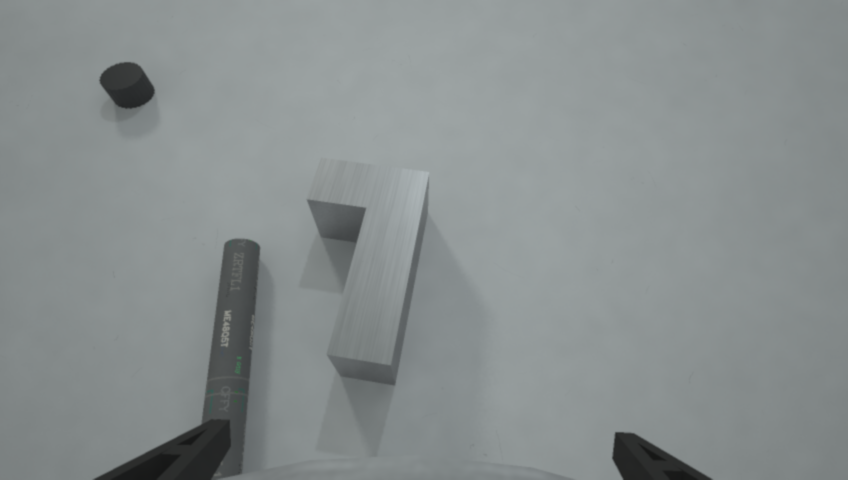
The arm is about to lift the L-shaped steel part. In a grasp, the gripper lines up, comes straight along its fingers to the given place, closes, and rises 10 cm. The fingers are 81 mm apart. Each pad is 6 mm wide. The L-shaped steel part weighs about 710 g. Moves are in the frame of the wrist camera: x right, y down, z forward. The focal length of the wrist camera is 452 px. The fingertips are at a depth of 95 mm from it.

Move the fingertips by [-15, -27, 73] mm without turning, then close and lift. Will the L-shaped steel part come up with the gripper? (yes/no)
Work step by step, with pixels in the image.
Open fingertips: [274, 278] and [491, 284]
Their height above the table: 42 mm
Way in: clear.
Between the pads: nothing. They close 9 mm short of it.
Answer: no
